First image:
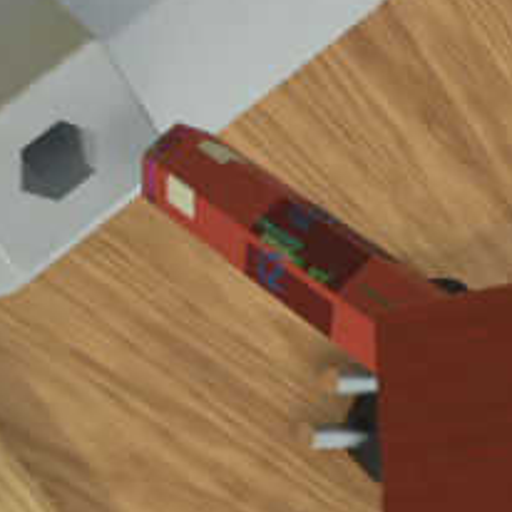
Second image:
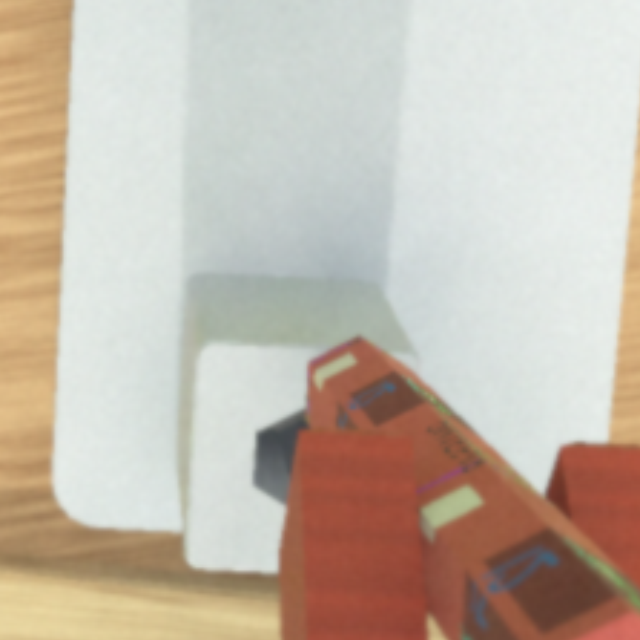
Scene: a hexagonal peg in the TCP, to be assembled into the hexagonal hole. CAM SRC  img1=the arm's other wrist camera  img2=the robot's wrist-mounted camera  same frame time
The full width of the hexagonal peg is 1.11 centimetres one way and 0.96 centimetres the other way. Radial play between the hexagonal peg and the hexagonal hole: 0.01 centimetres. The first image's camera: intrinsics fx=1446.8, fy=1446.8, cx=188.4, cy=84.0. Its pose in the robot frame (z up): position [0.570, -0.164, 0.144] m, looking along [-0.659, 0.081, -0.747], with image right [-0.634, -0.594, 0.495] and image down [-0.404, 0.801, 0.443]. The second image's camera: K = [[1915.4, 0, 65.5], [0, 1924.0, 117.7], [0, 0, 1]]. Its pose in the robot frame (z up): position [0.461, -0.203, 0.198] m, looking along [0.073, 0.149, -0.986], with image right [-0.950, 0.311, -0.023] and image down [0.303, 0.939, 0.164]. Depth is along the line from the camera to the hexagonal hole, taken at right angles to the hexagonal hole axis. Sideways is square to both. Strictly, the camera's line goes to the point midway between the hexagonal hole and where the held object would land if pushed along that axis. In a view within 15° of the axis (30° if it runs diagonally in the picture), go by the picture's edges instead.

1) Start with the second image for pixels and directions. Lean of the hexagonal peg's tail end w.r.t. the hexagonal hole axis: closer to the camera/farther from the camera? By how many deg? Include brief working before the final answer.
Tip at (356, 392)
50 mm back along its center line: (468, 527)
If it were straight, that would be at (446, 609)
The difference has a component of 69.0 px closer to the camera
At about 13.57 px/mm, that's 69.0 / 13.57 = 5.1 mm
Its tail end leans asin(5.1 / 50) = 6° that way, so its tip points farther from the camera
Answer: closer, 6°
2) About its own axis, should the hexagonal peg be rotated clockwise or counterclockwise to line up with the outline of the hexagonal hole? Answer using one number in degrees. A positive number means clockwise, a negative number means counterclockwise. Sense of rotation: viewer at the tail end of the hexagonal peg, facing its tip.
0
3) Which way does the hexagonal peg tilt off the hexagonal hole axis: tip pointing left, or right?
left
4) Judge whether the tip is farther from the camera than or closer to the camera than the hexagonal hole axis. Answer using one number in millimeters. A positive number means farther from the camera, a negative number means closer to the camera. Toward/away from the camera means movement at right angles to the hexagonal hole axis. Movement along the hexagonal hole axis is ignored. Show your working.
The second image: tip at (356, 392), hexagonal hole at (302, 461)
The first image: tip at (175, 163), hexagonal hole at (59, 161)
Let g be the gap along the axis, d the offset away from the second image's camera, and s the offset to the right in the second image
s ≈ 7.2 mm
In the second image it looks -4.9 mm out along the axis: 0.35 g + 0.94 d - 0.05 s = -4.9
In the first image it looks 9.2 mm out along the axis: 0.65 g + 0.23 d + 0.73 s = 9.2
Solving: g = 9.0 mm, d = -8.2 mm
Answer: -8.2
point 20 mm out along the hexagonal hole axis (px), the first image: (138, 250)
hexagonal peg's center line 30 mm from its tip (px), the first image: (347, 287)
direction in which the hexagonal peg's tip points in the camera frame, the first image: [-0.59, -0.38, 0.71]
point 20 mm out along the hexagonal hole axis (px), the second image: (324, 536)
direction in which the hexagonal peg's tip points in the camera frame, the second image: [0.00, -0.05, 1.00]
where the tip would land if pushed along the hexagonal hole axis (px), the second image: (345, 364)
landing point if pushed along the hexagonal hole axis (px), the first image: (139, 127)
